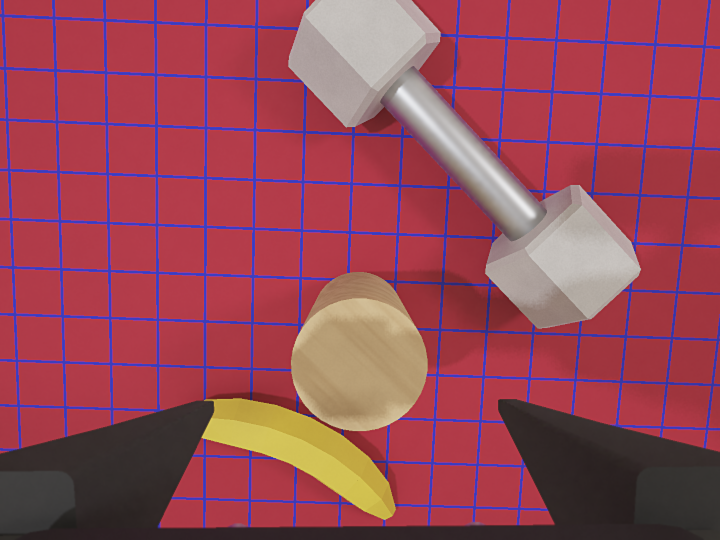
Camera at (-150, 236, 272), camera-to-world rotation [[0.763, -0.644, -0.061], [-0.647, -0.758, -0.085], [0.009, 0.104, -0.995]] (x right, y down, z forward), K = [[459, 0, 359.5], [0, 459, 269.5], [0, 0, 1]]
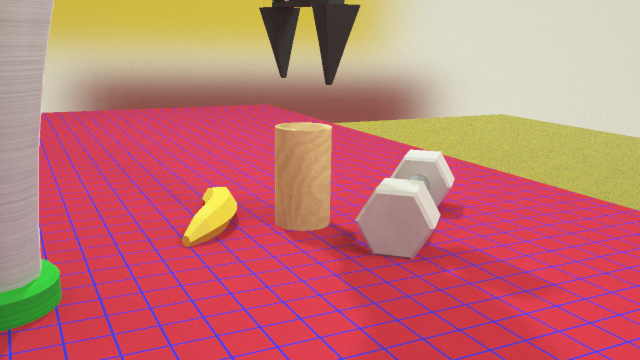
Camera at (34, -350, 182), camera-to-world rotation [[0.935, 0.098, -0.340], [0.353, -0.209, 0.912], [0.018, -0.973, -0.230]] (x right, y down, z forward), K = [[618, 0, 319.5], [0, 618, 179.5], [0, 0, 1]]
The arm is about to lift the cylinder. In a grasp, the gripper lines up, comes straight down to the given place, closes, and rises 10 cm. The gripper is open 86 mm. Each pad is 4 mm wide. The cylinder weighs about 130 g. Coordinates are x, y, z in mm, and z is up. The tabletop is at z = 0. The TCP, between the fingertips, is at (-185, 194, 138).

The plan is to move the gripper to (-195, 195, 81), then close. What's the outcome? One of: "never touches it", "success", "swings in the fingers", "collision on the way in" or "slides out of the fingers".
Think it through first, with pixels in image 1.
Open fingertips: (237, 365) and (438, 364)
Their height above the table: 81 mm
Way in: clear.
The fingers overlap it by 14 mm from their tips.
Width at the pads: 54 mm
Once gripped, the pads press on it about 5° from head-on.
Weight: about 130 g
Center of mass: (358, 335), 4 mm horizontally from the middle of where it's gripped
The pads can hold that.
Answer: success
